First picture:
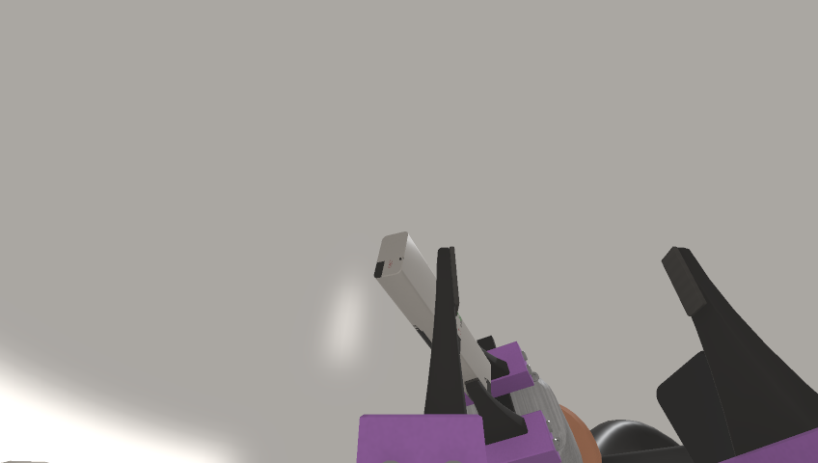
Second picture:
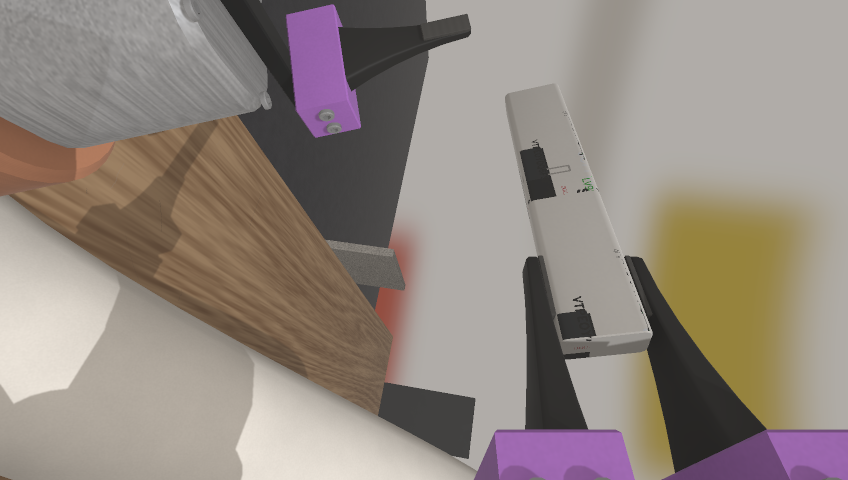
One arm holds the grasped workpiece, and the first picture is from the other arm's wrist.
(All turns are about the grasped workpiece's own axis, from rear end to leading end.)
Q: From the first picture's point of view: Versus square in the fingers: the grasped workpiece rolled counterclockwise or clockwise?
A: clockwise
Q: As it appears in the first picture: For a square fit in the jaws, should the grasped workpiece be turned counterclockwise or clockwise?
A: counterclockwise
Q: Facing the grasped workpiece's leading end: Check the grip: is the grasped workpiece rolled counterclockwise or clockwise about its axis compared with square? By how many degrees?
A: clockwise, 14°
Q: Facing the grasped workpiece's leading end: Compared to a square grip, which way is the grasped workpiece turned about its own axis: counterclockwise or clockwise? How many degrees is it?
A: clockwise, 14°
